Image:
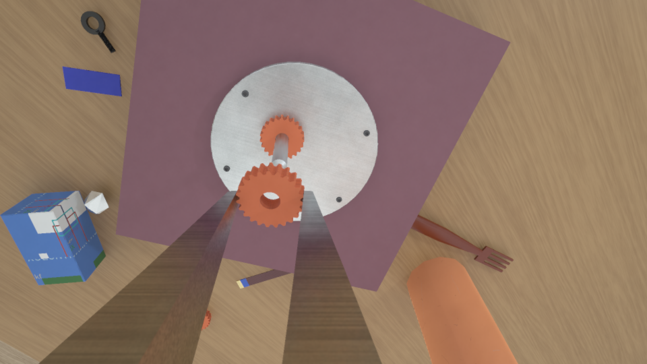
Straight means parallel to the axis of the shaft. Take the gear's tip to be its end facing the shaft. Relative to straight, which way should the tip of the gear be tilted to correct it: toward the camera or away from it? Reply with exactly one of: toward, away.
away
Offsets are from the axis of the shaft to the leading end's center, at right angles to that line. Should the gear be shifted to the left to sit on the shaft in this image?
No
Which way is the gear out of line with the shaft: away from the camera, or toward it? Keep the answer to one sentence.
It is out of line toward the camera.
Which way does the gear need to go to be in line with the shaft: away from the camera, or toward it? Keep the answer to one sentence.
It needs to go away from the camera.
